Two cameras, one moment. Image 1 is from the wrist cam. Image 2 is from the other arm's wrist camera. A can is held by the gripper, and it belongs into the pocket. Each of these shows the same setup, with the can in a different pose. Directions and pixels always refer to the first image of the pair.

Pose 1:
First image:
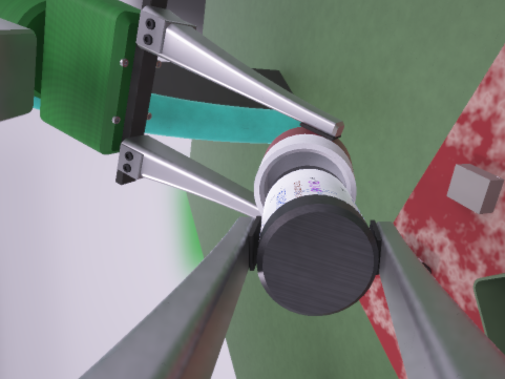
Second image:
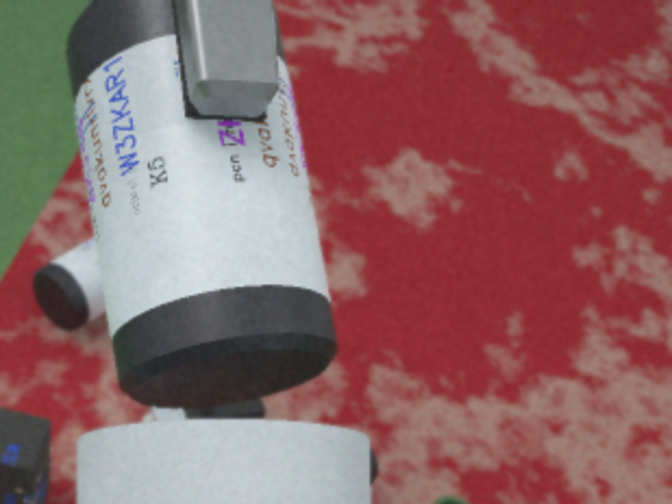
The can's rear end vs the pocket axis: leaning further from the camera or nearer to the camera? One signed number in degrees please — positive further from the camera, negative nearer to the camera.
-9

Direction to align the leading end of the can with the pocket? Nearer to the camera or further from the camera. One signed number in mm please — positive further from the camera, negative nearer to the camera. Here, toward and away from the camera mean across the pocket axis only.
-1.8

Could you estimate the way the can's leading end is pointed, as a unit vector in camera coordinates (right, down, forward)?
[-0.06, -0.31, 0.95]

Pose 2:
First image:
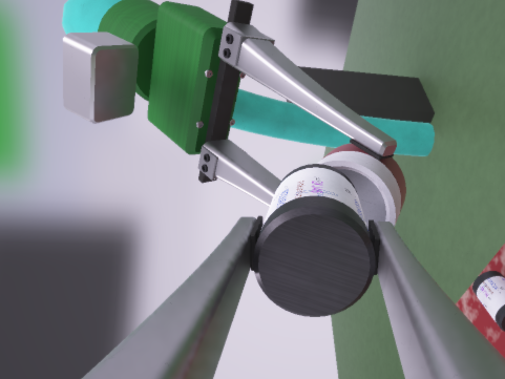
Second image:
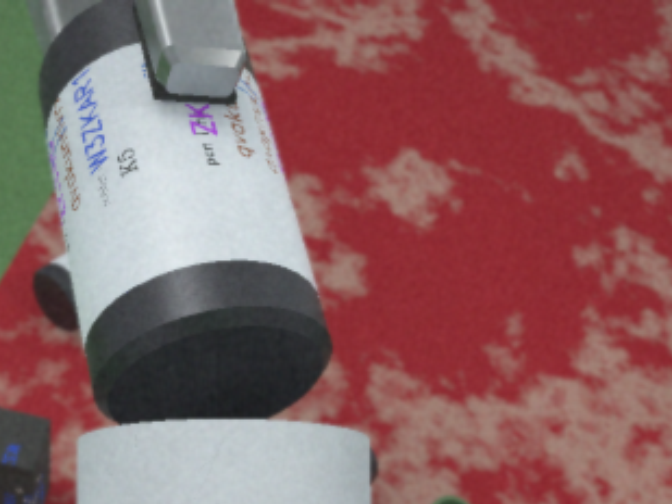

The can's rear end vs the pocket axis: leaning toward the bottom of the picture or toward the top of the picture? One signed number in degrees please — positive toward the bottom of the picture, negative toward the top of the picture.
-6

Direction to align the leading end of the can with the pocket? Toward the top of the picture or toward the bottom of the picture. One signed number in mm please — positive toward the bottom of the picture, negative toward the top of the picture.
+4.8

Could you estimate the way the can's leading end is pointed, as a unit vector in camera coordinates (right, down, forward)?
[0.02, -0.33, 0.94]

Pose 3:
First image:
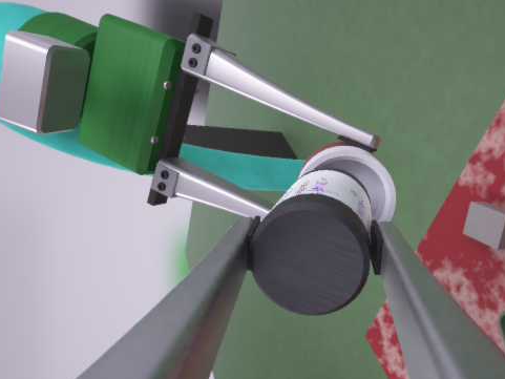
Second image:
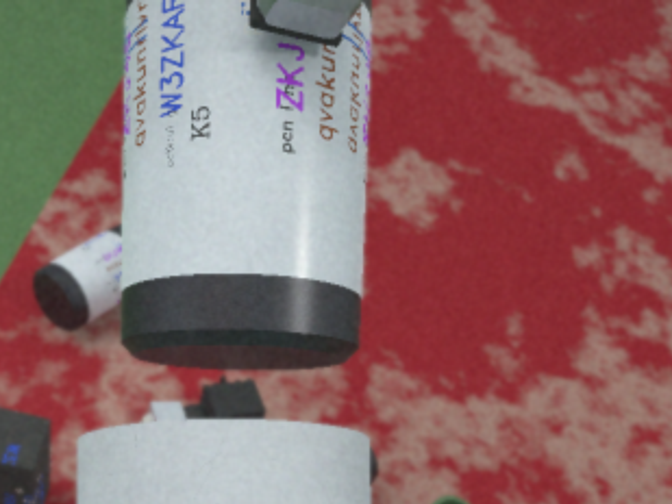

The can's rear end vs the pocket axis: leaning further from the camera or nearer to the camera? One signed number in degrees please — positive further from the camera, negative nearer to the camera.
-2

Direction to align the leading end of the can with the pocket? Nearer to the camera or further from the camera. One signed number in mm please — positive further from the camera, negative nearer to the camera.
+1.4

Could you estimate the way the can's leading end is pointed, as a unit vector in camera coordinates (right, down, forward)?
[0.15, -0.29, 0.95]

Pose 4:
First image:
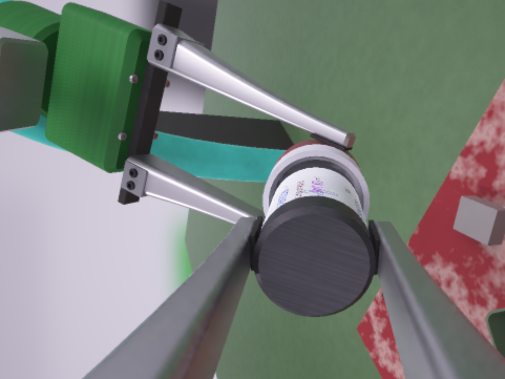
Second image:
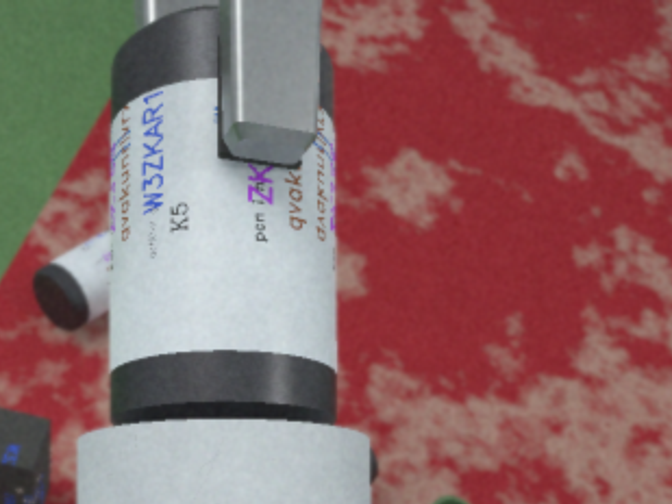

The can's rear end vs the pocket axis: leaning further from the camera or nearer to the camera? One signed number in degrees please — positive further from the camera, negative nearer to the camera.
0

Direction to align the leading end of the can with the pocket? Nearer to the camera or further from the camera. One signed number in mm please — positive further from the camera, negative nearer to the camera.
0.0

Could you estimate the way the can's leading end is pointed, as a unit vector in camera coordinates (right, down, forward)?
[0.02, -0.33, 0.94]

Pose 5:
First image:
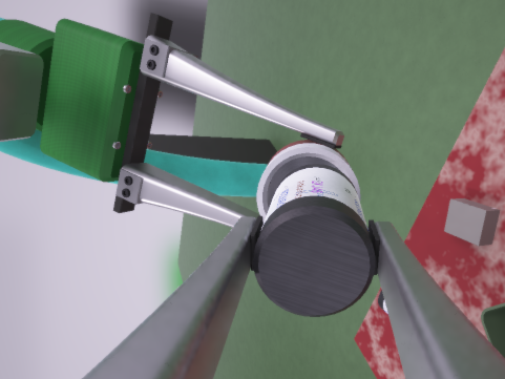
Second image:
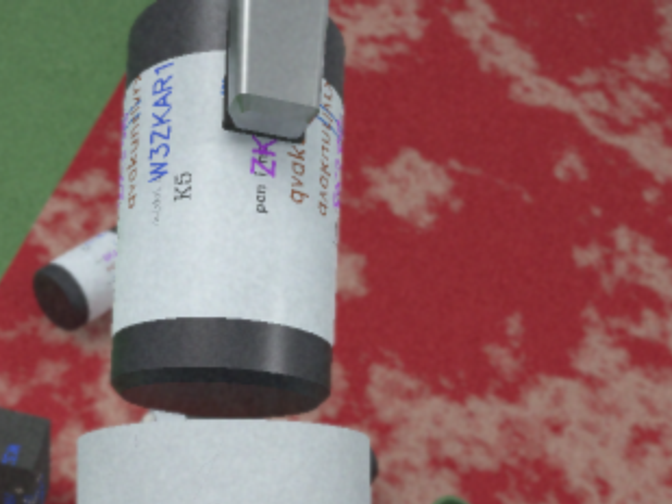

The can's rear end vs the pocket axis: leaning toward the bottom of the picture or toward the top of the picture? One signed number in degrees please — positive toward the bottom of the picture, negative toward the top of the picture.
+3

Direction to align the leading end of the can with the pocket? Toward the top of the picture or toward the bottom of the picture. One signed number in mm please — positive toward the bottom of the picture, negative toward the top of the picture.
-0.5

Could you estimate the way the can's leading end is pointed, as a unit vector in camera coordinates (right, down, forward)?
[0.02, -0.33, 0.94]

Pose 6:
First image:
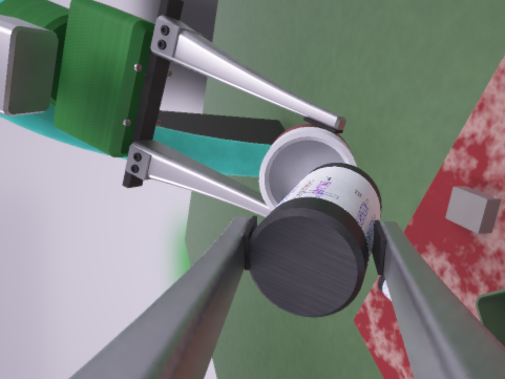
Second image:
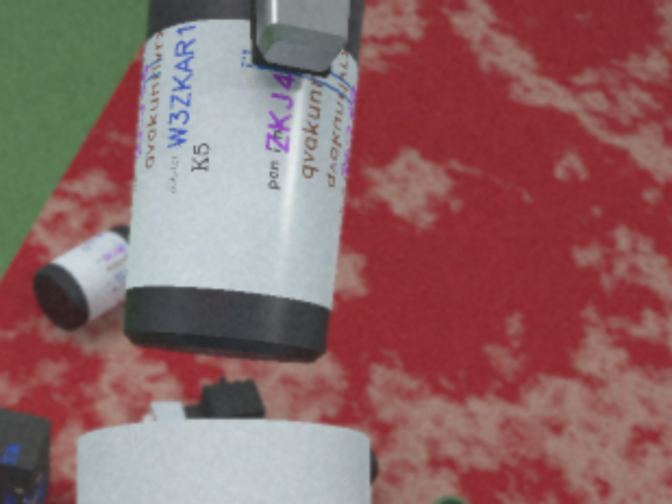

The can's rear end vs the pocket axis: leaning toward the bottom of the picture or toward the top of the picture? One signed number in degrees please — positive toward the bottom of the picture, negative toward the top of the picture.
+2

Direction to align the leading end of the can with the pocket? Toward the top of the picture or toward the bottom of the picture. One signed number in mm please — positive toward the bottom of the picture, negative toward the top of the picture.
-5.3

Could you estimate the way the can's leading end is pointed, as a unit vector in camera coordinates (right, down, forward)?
[0.24, -0.35, 0.91]
